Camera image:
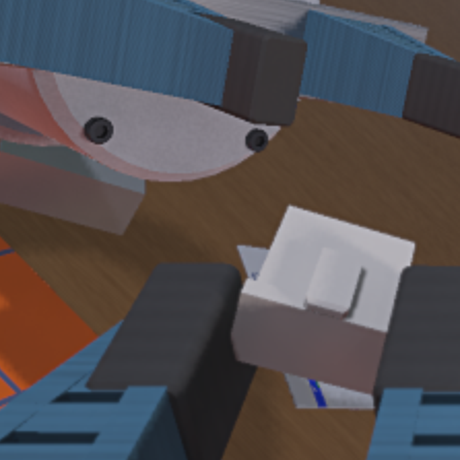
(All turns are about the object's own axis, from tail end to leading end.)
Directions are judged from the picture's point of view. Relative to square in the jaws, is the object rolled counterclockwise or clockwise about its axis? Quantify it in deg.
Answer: clockwise, 20 degrees
